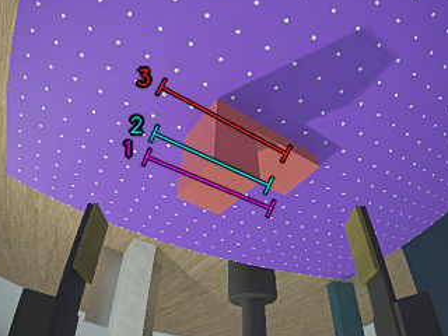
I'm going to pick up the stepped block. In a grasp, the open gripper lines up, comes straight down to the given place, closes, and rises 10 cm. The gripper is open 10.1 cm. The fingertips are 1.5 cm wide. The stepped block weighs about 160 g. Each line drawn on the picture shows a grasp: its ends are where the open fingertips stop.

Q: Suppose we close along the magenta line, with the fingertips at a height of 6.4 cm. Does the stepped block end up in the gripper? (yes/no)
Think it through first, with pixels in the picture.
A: Open fingertips: (146, 156) and (270, 208)
Way in: clear.
The fingers overlap it by 0.3 cm from their tips.
Width at the pads: 3.7 cm
Once gripped, the pads press on it head-on.
Weight: about 160 g
Center of mass: (235, 157), 1.6 cm horizontally from the middle of where it's gripped
The pads can hold that.
Answer: yes
